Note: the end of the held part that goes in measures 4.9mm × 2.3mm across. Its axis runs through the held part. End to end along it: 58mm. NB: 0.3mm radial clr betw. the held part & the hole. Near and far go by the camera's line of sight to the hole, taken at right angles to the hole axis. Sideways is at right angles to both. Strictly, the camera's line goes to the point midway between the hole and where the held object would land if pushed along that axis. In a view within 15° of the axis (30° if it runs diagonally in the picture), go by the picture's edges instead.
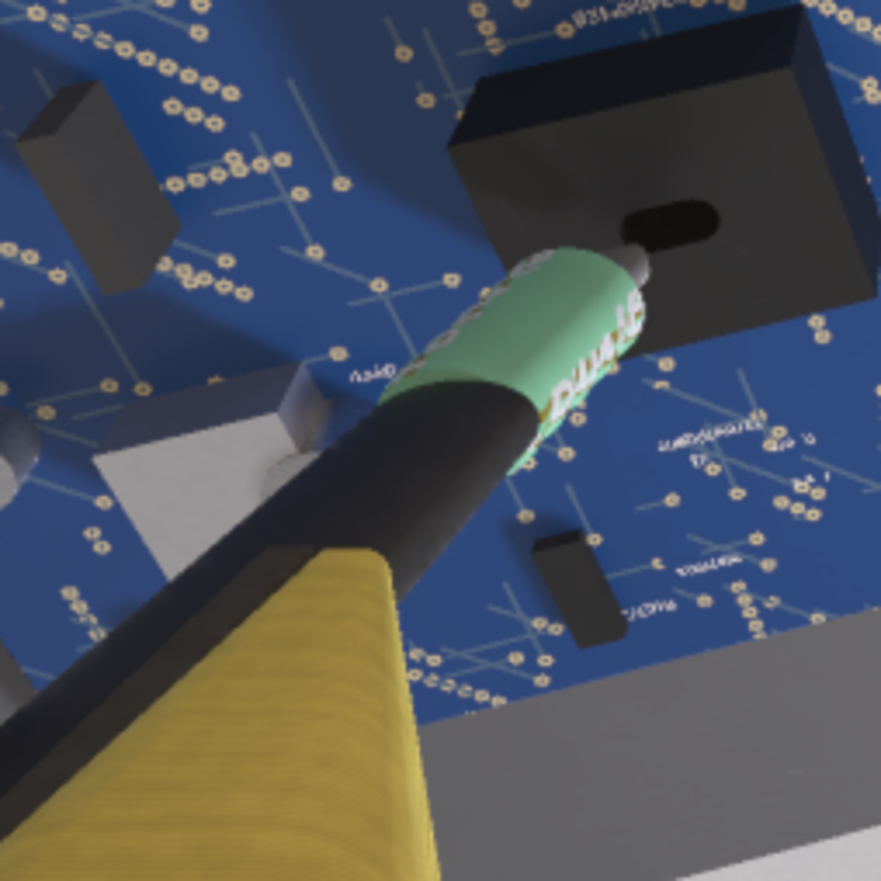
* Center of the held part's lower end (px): [621, 257]
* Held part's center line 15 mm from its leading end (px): [498, 381]
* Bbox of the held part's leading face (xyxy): [597, 244, 645, 271]
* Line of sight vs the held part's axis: 32°
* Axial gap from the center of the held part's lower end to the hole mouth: 2 mm
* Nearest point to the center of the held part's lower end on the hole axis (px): [664, 246]
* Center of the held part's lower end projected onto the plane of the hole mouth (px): [627, 237]
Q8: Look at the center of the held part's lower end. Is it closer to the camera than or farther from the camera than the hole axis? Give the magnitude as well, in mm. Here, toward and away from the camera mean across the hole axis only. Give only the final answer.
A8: 1 mm farther
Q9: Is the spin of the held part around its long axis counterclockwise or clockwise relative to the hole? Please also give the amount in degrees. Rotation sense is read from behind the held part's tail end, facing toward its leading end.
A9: 3° counterclockwise
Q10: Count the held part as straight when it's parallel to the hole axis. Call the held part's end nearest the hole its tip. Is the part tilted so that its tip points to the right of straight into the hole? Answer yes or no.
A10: yes
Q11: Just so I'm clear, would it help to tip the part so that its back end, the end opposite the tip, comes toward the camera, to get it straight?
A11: No
